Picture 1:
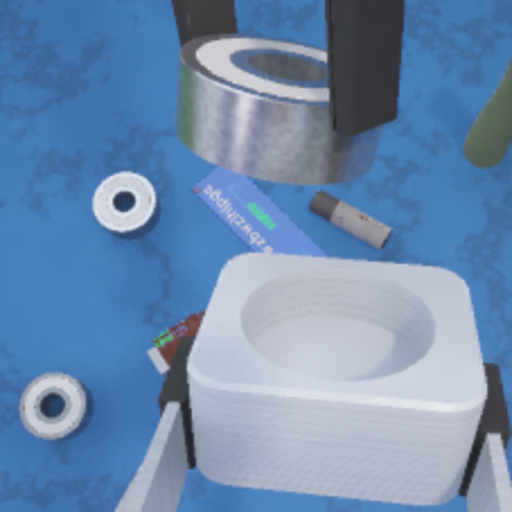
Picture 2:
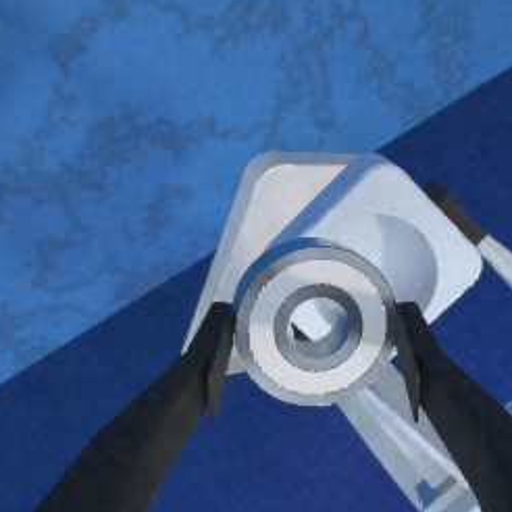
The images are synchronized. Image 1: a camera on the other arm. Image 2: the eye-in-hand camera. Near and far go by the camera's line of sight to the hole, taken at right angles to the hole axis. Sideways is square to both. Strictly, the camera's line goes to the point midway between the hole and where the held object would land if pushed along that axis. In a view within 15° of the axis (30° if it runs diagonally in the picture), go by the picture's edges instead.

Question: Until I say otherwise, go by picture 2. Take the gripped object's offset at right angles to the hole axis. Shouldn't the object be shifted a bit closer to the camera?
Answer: No
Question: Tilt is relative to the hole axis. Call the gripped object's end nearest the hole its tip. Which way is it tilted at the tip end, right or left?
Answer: left
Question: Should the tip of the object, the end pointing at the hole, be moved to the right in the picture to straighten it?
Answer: Yes
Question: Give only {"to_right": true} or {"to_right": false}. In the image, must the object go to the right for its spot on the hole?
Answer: {"to_right": true}
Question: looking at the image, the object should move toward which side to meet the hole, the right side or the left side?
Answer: the right side
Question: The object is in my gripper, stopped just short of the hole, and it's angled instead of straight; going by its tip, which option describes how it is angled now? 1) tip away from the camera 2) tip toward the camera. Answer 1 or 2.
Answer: 1
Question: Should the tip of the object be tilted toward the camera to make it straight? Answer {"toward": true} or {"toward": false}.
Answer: {"toward": true}
